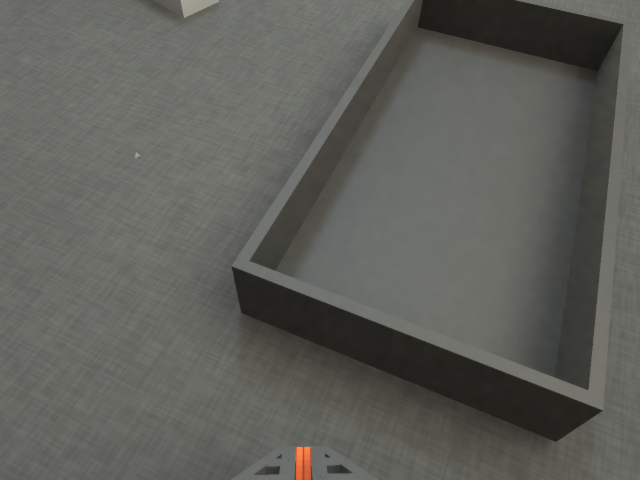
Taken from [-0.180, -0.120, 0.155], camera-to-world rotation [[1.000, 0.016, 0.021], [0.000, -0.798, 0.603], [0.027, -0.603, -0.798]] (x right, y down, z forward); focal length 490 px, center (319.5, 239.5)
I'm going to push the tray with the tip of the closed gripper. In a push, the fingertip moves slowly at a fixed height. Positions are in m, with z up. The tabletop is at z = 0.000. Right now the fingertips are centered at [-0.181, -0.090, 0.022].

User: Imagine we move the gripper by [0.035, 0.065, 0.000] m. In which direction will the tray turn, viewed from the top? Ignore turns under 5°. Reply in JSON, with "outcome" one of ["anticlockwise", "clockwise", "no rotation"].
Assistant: {"outcome": "no rotation"}

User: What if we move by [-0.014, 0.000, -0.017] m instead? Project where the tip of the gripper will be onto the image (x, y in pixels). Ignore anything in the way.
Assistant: [254, 472]

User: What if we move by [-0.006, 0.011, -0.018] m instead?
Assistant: [283, 434]

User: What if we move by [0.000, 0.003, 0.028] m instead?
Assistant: [303, 409]

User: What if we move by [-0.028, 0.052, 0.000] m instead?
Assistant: [219, 282]

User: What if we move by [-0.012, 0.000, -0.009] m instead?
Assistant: [257, 465]

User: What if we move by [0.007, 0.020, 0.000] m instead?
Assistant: [330, 382]
